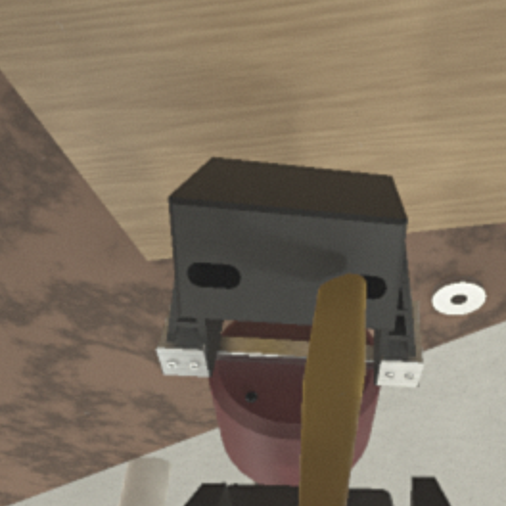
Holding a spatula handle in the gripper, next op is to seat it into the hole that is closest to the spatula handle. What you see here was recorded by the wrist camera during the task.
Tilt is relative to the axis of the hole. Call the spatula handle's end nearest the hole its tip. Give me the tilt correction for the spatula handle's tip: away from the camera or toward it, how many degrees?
Away from the camera, 4°

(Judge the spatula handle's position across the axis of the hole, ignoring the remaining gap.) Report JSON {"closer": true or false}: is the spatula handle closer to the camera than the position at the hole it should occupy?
{"closer": true}

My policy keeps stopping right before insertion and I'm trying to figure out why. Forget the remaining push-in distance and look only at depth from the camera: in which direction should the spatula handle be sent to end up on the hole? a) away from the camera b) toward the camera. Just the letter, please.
a

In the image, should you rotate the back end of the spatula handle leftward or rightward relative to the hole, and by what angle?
Rightward, 2°

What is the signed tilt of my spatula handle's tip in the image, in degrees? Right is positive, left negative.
2°

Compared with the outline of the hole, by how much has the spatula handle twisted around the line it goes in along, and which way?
Anticlockwise, 25°.

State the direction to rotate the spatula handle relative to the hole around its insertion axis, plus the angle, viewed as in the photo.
clockwise, 25°
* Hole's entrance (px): [361, 286]
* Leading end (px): [342, 281]
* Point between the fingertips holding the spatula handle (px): [322, 503]
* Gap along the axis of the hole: 7 mm
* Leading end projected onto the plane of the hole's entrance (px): [342, 273]
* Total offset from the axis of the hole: 7 mm
